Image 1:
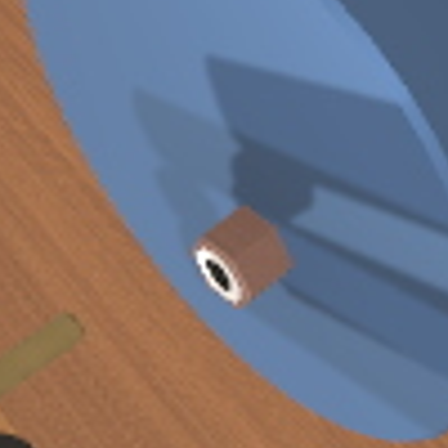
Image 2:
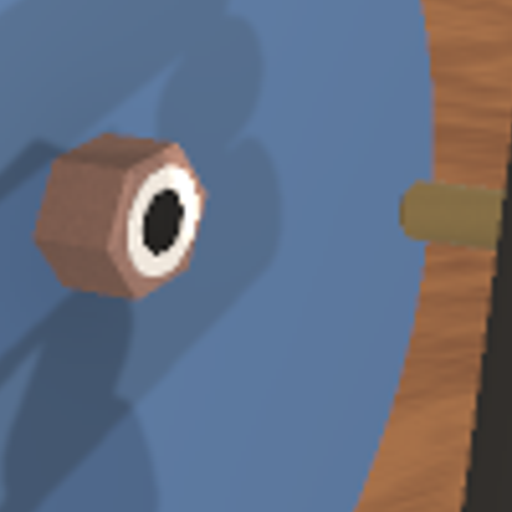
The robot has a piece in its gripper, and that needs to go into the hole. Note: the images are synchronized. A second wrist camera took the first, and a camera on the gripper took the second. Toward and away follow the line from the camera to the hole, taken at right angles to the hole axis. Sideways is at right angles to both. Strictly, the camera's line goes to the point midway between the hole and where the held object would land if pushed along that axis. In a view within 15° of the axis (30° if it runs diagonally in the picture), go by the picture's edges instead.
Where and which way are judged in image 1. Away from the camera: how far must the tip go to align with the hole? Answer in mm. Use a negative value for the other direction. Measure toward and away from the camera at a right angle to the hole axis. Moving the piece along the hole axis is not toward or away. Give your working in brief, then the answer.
Image 1: tip at [77, 322], hole at [219, 275]
Image 2: tip at [409, 208], hole at [162, 221]
Let g be the gap along the axis, d the offset away from image 1's camera, and s the offset downward in image 1
s ≈ -5.4 mm
In image 1 it looks 16.3 mm out along the axis: 0.94 g + 0.34 d + 0.01 s = 16.3
In image 2 it looks -3.4 mm across the axis (down is positive): -0.99 d - 0.16 s = -3.4
Solving: g = 15.8 mm, d = 4.3 mm
Answer: -4.3
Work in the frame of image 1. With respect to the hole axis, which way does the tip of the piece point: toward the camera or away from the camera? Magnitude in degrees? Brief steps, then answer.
If it were straight, the piece would be seen about 78° from end-on
It's seen about 78° from end-on
Its rear end leans 78 - 78 = 0°
Answer: 0°
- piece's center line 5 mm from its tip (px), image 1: [42, 347]
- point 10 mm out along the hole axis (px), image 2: [281, 240]
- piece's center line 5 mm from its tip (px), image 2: [471, 216]
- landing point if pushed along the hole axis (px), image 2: [223, 181]
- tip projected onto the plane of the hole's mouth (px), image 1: [182, 246]
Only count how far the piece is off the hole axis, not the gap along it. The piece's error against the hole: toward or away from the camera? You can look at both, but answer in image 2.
Away
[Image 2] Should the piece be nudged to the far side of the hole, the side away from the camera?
No
